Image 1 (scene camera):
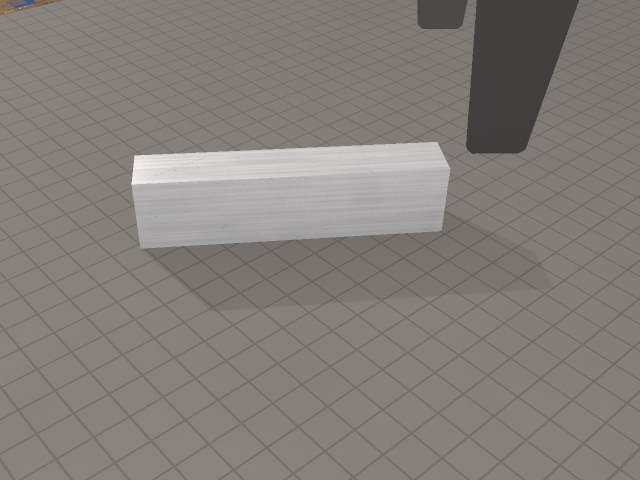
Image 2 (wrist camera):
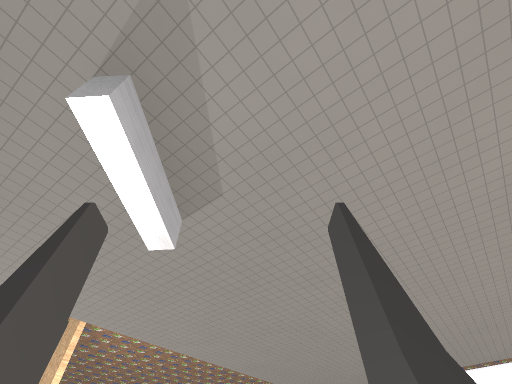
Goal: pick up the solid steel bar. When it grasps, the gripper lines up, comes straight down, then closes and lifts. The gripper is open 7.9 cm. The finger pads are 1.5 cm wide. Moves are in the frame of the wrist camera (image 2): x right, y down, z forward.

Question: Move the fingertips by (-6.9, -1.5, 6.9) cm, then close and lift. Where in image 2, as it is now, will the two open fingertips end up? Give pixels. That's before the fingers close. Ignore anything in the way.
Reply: (55, 181) and (186, 181)

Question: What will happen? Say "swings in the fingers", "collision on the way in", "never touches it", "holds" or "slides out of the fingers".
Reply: never touches it

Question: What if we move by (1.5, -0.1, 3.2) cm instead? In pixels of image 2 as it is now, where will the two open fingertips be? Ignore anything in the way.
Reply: (174, 206) and (343, 206)

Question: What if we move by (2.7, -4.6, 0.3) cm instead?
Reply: (184, 83) and (404, 86)

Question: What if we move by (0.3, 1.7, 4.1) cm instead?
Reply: (157, 241) and (314, 241)

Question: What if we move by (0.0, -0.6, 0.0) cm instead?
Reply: (101, 197) and (331, 197)

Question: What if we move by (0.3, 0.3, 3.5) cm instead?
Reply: (151, 214) and (315, 214)

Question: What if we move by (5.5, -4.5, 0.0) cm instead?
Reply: (263, 83) and (489, 87)

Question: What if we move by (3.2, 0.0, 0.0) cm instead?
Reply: (197, 215) and (424, 214)
